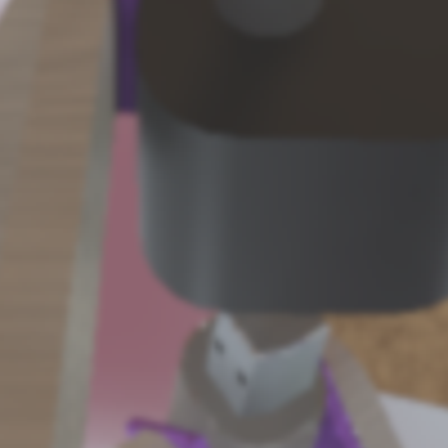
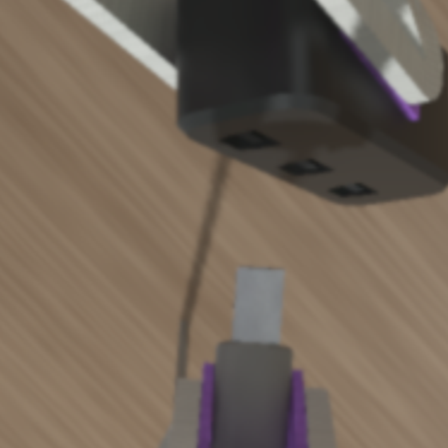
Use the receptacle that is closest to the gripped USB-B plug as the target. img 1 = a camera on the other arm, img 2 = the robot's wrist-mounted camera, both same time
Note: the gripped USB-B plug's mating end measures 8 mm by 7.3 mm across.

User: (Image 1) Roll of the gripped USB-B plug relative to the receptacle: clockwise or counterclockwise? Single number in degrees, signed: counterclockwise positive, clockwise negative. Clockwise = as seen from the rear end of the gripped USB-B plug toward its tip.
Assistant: -36
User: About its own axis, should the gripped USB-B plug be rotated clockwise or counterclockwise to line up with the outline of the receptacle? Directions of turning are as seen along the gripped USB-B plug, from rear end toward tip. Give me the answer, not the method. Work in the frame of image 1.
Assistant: Counterclockwise
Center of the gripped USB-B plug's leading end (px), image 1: (271, 311)
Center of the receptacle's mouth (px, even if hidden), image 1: (256, 182)
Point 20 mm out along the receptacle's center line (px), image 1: (249, 302)
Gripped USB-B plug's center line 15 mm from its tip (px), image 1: (250, 388)
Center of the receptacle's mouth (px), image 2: (248, 141)
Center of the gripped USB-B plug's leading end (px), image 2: (260, 270)
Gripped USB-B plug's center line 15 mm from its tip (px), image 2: (253, 364)
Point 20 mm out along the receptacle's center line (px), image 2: (249, 262)
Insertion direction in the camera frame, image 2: [-0.01, -0.99, 0.14]
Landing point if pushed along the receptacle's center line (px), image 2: (259, 139)
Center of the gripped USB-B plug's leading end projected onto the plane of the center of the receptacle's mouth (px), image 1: (281, 182)
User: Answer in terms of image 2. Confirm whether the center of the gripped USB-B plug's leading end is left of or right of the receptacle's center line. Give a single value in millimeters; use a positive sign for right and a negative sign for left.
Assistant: +2
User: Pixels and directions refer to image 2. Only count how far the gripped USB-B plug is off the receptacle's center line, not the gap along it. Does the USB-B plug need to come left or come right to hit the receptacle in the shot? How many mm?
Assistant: Left, 2 mm
